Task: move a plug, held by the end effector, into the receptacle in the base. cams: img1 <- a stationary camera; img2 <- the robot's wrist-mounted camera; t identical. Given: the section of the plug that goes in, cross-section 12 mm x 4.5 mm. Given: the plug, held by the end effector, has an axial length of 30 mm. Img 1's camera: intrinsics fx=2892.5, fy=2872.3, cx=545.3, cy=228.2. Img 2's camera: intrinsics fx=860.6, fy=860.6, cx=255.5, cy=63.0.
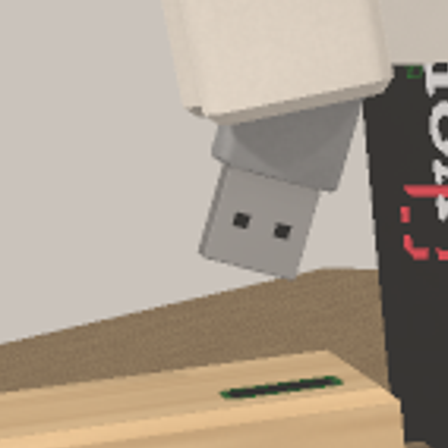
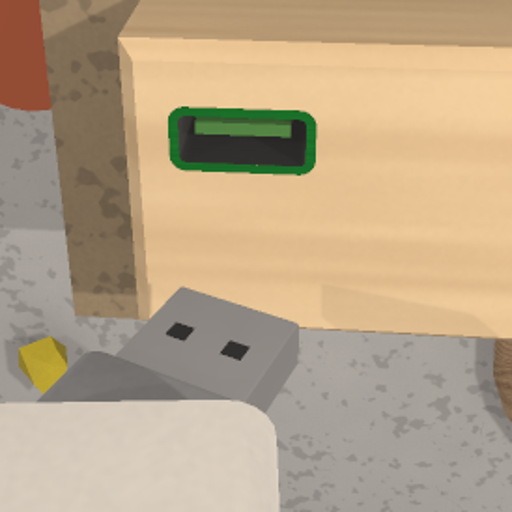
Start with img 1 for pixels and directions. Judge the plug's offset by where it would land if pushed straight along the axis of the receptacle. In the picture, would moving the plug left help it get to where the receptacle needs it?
No
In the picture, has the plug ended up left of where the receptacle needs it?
Yes
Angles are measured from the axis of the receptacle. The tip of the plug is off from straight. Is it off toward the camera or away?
toward
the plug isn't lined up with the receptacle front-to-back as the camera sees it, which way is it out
back, away from the camera
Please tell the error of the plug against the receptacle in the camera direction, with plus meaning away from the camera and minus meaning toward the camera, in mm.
+11 mm
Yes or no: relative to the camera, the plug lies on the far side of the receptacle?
Yes
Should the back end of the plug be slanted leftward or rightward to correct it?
It should be slanted leftward.
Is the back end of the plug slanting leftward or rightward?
It slants rightward.
